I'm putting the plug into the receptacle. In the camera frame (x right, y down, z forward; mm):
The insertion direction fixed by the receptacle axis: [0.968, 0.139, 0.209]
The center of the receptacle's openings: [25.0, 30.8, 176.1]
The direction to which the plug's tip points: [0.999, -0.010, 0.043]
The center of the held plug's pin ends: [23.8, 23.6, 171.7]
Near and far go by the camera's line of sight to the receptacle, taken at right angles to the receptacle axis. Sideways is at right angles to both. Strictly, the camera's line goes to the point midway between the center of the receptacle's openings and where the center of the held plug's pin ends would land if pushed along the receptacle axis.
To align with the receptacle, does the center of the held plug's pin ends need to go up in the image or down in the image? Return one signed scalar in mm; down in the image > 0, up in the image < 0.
6
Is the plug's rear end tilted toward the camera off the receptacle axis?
no
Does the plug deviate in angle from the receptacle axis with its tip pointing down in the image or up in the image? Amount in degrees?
7° up
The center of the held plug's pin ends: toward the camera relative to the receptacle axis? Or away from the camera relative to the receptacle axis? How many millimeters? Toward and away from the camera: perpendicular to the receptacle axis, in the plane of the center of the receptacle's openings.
5 mm toward
